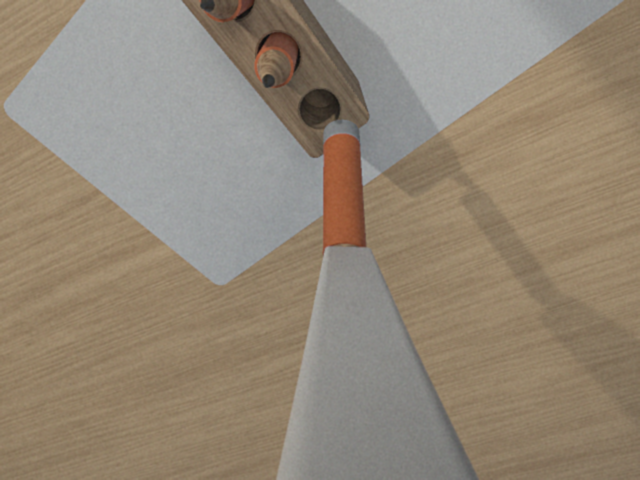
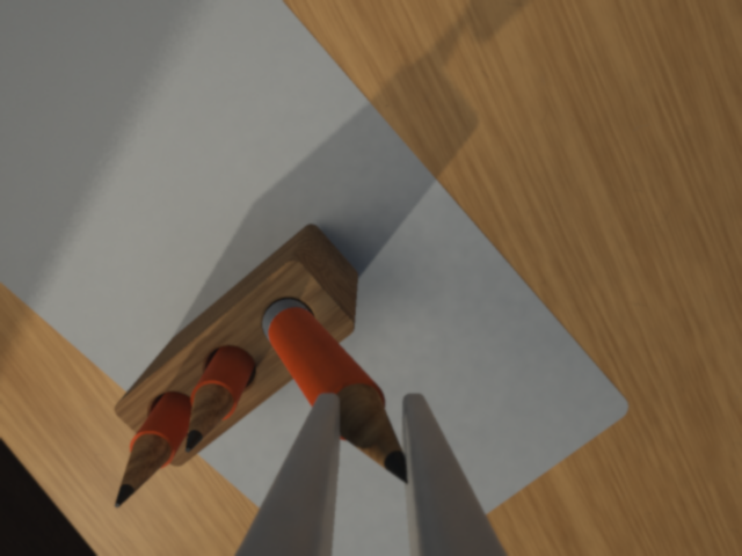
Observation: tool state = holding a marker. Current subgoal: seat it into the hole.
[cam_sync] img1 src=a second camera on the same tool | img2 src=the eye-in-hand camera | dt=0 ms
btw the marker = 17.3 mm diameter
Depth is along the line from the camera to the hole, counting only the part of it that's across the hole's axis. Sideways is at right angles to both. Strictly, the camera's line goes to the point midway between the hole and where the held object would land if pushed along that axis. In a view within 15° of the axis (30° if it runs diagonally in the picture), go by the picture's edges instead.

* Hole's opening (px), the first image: [320, 110]
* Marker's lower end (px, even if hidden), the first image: [341, 132]
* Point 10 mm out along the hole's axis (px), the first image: [320, 116]
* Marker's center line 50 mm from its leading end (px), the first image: [343, 215]
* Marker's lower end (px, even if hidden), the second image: [285, 321]
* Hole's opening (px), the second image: [289, 322]
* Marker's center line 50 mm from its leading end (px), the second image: [330, 379]
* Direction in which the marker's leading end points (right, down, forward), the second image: [-0.39, -0.26, 0.88]
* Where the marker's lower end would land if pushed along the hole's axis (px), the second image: [294, 298]
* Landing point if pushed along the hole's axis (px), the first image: [339, 116]

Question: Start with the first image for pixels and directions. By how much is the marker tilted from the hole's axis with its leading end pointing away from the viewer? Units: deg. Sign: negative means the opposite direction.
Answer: -23

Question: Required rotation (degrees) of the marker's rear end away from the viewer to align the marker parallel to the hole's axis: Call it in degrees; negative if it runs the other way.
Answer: -23

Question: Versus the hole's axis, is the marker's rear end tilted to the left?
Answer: Yes

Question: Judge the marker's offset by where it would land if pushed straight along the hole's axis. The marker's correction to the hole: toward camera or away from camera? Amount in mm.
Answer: Toward camera, 4 mm.
